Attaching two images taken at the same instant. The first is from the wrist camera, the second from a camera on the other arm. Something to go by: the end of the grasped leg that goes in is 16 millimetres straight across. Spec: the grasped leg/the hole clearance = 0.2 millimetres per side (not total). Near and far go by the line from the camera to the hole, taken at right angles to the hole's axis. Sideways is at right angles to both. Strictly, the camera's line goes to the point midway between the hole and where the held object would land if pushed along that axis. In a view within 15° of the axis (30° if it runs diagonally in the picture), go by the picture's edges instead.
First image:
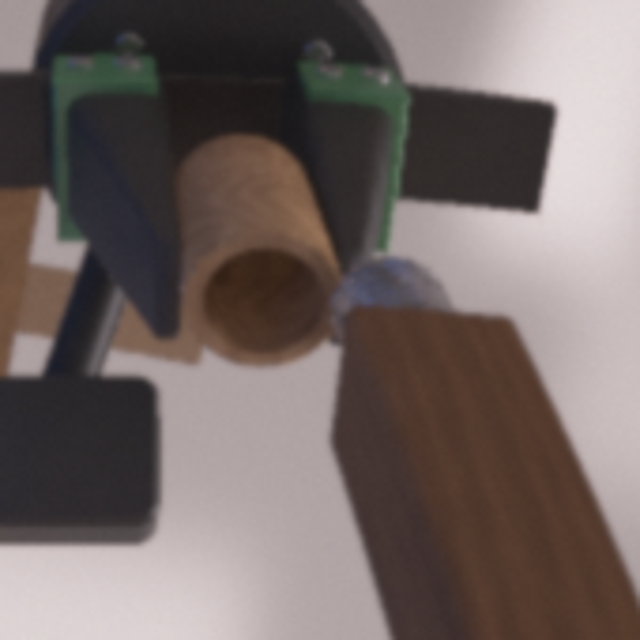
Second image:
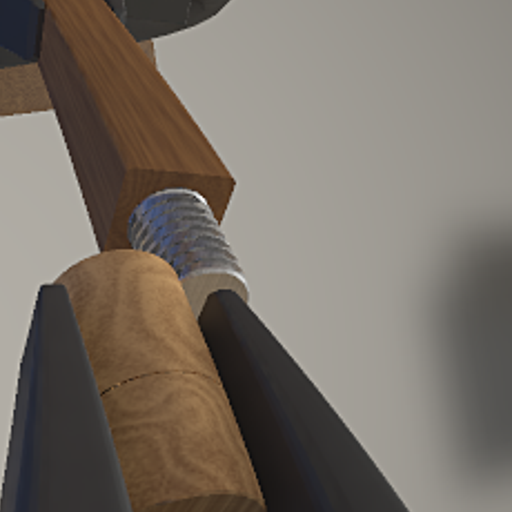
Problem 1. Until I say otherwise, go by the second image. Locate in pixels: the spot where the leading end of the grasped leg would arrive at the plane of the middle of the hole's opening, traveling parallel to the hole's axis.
(207, 311)

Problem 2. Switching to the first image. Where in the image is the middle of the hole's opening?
(264, 301)

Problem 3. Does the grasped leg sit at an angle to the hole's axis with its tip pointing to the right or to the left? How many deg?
left, 1 deg

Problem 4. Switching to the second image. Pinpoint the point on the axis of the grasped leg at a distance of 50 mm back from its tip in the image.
(126, 134)

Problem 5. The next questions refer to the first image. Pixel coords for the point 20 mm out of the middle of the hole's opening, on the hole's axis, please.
(279, 373)

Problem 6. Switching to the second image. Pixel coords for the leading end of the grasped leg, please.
(205, 307)

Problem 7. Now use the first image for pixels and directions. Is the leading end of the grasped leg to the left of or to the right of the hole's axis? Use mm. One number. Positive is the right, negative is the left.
+15.9

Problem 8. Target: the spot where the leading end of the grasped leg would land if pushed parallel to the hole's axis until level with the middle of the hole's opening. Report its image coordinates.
(386, 301)

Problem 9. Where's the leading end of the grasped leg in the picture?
(388, 304)

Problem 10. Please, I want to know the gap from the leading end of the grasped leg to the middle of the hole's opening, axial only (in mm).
0.9 mm

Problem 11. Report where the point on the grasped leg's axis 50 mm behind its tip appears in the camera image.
(475, 522)

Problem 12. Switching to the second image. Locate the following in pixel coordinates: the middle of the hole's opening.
(111, 303)

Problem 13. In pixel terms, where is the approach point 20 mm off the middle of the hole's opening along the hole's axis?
(81, 219)

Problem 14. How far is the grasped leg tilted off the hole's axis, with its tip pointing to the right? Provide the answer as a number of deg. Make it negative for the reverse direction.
-1
